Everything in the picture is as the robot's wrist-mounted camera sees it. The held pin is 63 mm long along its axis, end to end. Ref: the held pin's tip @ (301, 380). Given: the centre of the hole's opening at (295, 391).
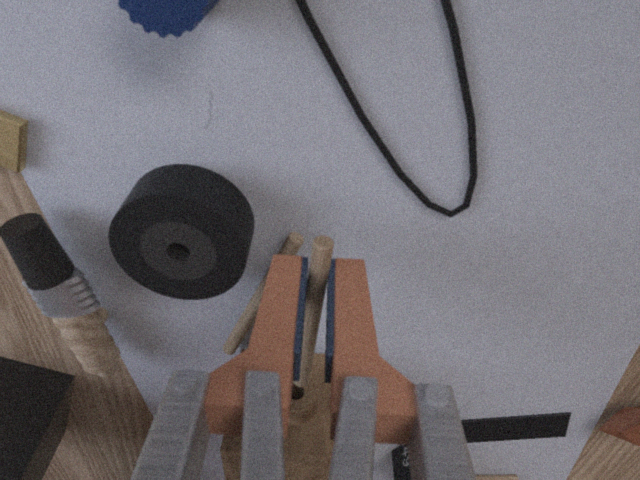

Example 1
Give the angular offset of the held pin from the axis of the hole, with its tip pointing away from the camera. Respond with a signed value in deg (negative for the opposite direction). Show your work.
If it were straight, the held pin would be seen about 35° from end-on
It's seen about 32° from end-on
Its back end leans 35 - 32 = 3° closer to the camera, so its tip points farther from the camera
=> +3
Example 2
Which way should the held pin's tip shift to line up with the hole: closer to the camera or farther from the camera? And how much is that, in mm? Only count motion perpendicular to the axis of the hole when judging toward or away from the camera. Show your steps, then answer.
Tip at (301, 380), hole at (295, 391)
Gap along the axis ≈ 5.9 mm
Pushed straight in, it lands at (300, 390)
Its miss has a component of 1.4 px farther from the camera
Scale that way ≈ 2.54 px/mm
Offset = 1.4 / 2.54 = 0.6 mm
=> 0.6 mm closer
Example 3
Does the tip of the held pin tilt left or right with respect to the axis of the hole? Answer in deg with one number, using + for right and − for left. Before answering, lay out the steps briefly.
Tip at (301, 380)
50 mm back along its center line: (317, 278)
If it were straight, that would be at (304, 271)
The difference has a component of 13.2 px right
At about 3.71 px/mm, that's 13.2 / 3.71 = 3.6 mm
Its back end leans asin(3.6 / 50) = 4° that way, so its tip points left
=> -4
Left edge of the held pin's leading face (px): (293, 380)
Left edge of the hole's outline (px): (287, 391)
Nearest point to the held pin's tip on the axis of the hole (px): (296, 381)
